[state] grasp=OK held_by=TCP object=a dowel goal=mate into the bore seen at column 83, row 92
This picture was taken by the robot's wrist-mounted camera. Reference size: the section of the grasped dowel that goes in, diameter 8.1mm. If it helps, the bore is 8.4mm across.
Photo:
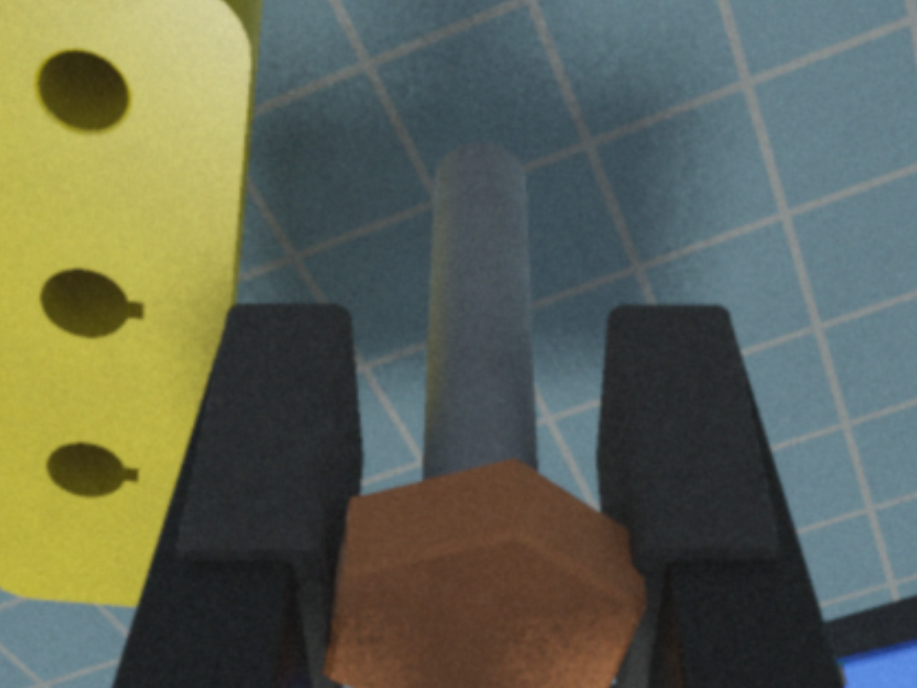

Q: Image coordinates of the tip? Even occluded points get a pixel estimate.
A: (480, 183)

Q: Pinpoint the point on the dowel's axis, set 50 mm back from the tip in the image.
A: (480, 628)

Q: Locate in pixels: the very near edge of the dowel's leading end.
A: (489, 143)

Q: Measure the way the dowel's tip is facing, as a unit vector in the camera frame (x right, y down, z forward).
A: [-0.02, -0.71, 0.70]

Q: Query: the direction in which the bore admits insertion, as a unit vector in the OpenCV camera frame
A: [-0.08, -0.70, 0.71]

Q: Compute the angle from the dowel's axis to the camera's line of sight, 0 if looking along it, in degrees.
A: 32°

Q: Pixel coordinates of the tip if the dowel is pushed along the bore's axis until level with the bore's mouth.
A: (470, 91)

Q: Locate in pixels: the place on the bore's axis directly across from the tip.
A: (52, 187)

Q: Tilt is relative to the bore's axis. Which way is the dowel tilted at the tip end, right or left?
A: Right

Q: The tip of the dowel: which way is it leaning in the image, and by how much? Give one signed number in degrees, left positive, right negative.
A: -3°

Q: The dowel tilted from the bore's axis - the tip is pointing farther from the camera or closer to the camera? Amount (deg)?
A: closer, 1°
